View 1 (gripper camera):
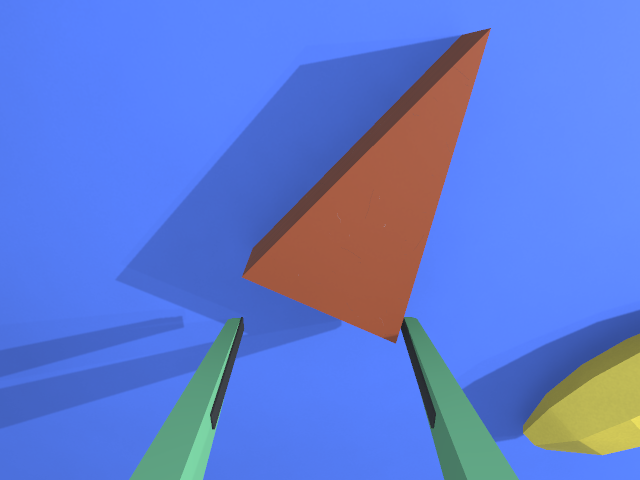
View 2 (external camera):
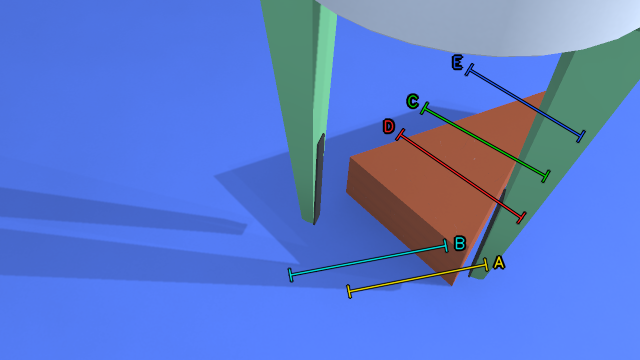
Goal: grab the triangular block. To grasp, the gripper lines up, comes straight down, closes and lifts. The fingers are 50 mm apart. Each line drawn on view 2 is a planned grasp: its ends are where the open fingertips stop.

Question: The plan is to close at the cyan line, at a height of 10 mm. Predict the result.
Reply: A finger hits the triangular block on the way in.
